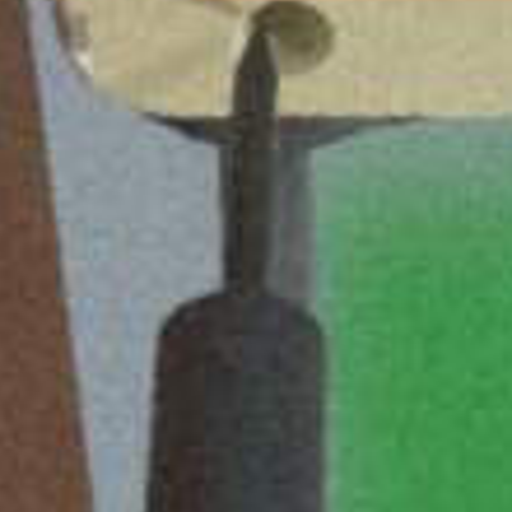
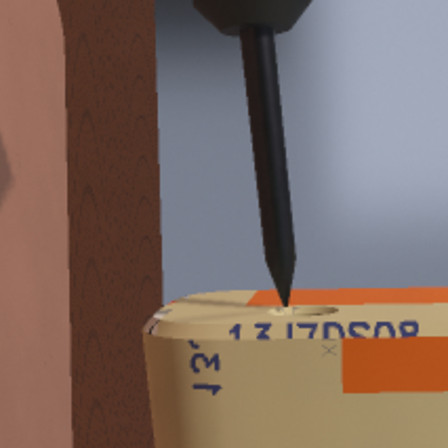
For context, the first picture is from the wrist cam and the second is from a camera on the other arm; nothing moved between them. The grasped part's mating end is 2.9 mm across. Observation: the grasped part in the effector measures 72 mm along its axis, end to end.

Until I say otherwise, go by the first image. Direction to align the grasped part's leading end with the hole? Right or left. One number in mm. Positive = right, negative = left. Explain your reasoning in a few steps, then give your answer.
Leading end at [258, 24], hole at [284, 39]
Gap along the axis ≈ 0.2 mm
Pushed straight in, it lands at [258, 22]
Its miss has a component of 25.2 px left
Scale that way ≈ 15.35 px/mm
Offset = 25.2 / 15.35 = 1.6 mm
Answer: 1.6
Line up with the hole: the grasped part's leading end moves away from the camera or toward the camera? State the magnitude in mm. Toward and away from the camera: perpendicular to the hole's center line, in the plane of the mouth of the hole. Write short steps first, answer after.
The first image: leading end at [258, 24], hole at [284, 39]
The second image: leading end at [285, 307], hole at [303, 310]
Let g be the gap along the axis, d the offset away from the first image's camera, and s the offset to the right in the first image
s ≈ -1.6 mm
In the first image it looks -1.0 mm out along the axis: 0.7 g + 0.71 d + 0.01 s = -1.0
In the second image it looks 0.4 mm out along the axis: 0.99 g - 0.14 d = 0.4
Solving: g = 0.2 mm, d = -1.6 mm
Answer: 1.6 mm away
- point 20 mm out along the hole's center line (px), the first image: [294, 287]
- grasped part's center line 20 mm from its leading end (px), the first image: [245, 273]
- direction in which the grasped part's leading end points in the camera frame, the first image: [0.03, -0.91, 0.41]
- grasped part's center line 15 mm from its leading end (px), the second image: [267, 136]
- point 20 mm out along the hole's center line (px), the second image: [294, 71]
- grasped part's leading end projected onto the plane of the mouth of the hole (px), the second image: [285, 308]
